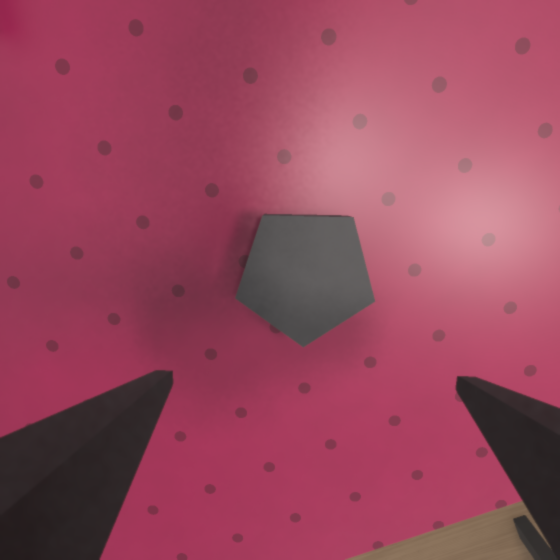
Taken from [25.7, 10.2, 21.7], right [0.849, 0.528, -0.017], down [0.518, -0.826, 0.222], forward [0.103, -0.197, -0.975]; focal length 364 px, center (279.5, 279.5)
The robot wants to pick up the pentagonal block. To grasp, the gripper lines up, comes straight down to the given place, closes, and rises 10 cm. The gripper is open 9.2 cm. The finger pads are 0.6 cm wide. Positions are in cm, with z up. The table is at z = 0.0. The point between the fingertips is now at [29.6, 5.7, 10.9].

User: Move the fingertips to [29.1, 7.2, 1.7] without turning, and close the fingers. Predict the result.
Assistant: It's held firmly, and lifts cleanly.
